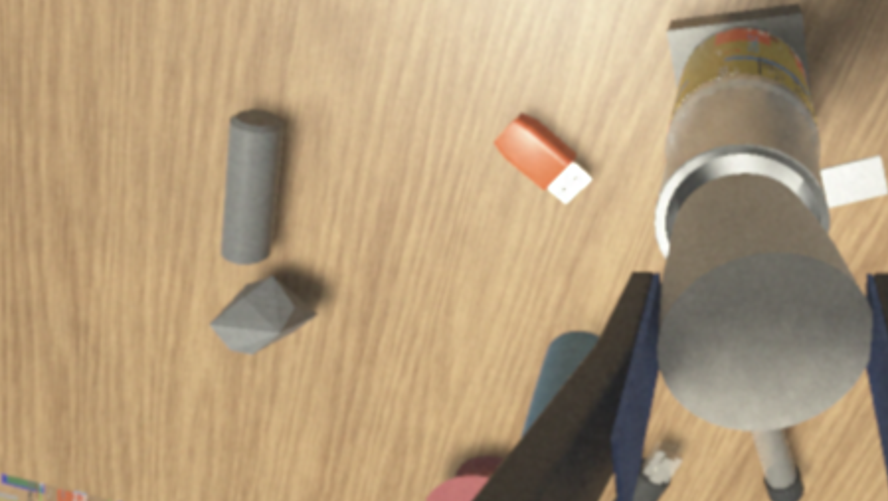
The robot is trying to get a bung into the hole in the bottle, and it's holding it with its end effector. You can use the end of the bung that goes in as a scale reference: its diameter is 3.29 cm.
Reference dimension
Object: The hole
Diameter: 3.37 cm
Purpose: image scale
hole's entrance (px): [742, 226]
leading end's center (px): [741, 235]
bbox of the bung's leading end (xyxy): [672, 172, 810, 293]
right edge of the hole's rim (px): [820, 226]
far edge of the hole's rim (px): [742, 291]
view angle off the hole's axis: 29.1°
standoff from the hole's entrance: 9.8 mm
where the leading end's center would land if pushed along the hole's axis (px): [742, 212]
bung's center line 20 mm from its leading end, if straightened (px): [741, 291]

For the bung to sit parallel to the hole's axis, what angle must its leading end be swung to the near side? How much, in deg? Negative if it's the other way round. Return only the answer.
-0.1

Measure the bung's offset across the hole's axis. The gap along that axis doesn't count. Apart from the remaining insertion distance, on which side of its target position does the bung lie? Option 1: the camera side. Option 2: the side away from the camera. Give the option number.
1

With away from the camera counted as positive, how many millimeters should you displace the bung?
3.3 mm

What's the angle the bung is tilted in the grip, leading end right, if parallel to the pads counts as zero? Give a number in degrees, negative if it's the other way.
-8.2
